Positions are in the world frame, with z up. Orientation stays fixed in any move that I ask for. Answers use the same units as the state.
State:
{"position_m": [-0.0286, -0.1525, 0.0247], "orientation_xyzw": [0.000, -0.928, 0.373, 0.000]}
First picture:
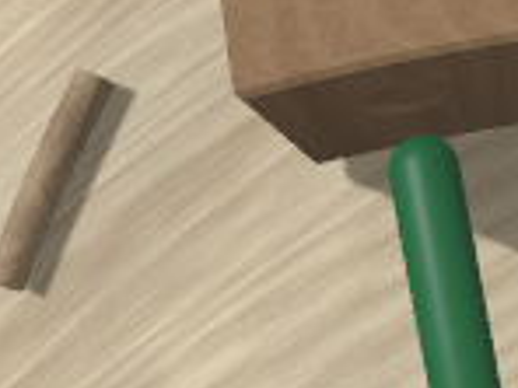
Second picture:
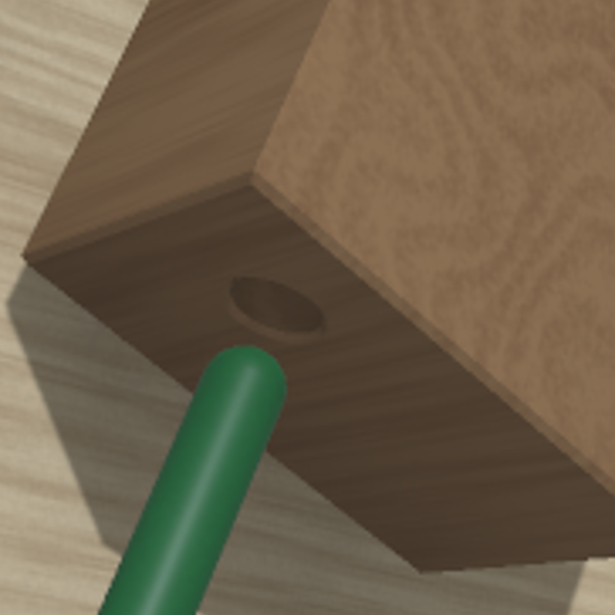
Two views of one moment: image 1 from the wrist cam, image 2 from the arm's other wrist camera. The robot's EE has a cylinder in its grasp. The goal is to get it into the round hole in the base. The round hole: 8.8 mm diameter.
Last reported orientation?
[0.000, -0.928, 0.373, 0.000]
